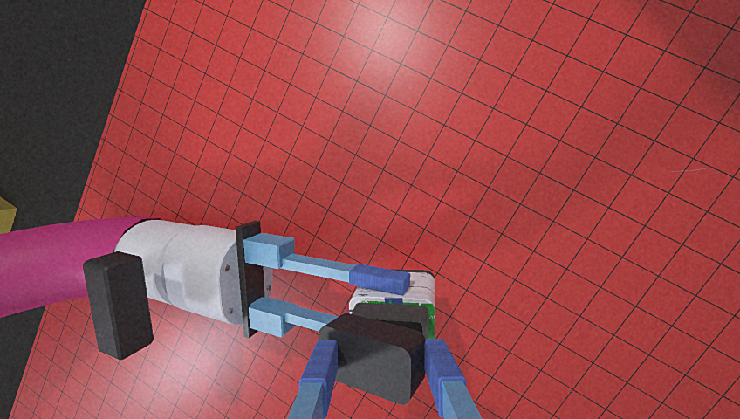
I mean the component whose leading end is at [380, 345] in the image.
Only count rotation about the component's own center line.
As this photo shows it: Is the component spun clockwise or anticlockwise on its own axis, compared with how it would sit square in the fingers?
clockwise
